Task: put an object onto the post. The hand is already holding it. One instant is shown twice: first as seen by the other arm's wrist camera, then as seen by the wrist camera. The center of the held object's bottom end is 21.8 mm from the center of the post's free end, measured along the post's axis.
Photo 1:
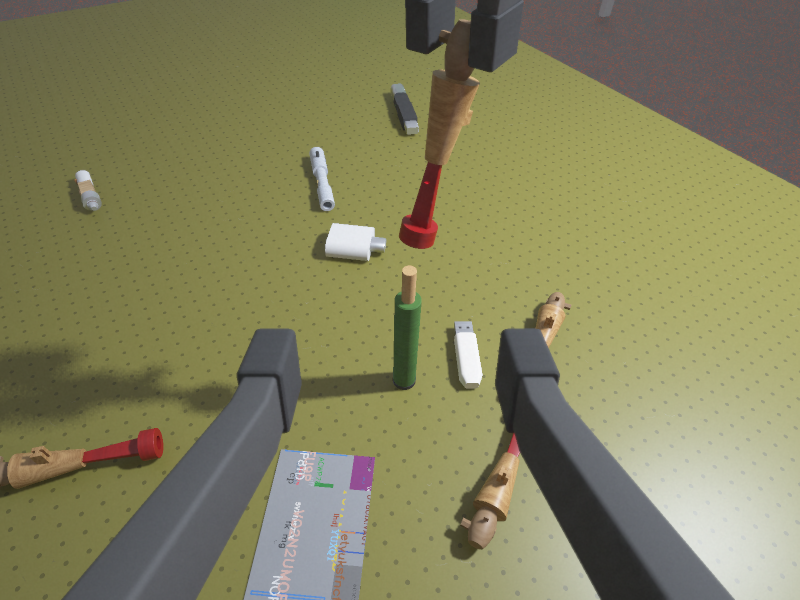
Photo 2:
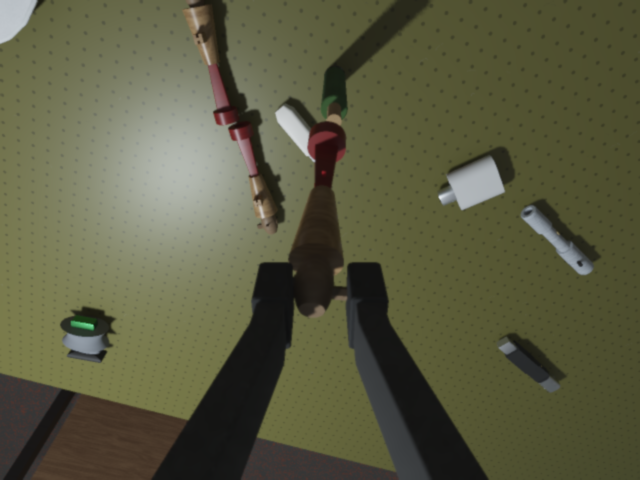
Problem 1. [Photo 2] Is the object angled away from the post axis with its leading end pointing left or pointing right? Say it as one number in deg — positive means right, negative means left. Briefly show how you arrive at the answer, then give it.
Leading end at [327, 137]
50 mm back along its center line: [320, 216]
If it were straight, that would be at [324, 187]
The difference has a component of 3.9 px left
At about 2.85 px/mm, that's 3.9 / 2.85 = 1.4 mm
Its back end leans asin(1.4 / 50) = 2° that way, so its leading end points right
Answer: 2
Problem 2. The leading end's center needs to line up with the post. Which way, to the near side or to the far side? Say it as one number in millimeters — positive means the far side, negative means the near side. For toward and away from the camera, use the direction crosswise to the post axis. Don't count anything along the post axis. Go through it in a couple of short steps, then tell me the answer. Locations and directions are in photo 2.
Photo 2: leading end at [327, 137], post at [334, 121]
Photo 1: leading end at [416, 239], post at [409, 270]
Let g be the gap along the axis, d the offset away from photo 2's camera, and s the offset to the right in photo 2
s ≈ -2.8 mm
In photo 2 it looks 6.6 mm out along the axis: 0.3 g + 0.95 d + 0.02 s = 6.6
In photo 1 it looks 14.5 mm out along the axis: 0.71 g + 0.57 d + 0.4 s = 14.5
Solving: g = 21.9 mm, d = 0.1 mm
Answer: -0.1
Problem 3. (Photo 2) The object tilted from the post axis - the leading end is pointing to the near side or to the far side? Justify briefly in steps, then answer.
If it were straight, the object would be seen about 19° from end-on
It's seen about 34° from end-on
Its back end leans 34 - 19 = 15° to the far side, so its leading end points to the near side
Answer: near side
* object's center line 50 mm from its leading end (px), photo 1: [442, 133]
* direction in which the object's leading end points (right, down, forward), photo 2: [0.06, -0.73, 0.68]
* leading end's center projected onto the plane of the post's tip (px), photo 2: [328, 122]
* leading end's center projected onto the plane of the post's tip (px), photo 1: [414, 272]
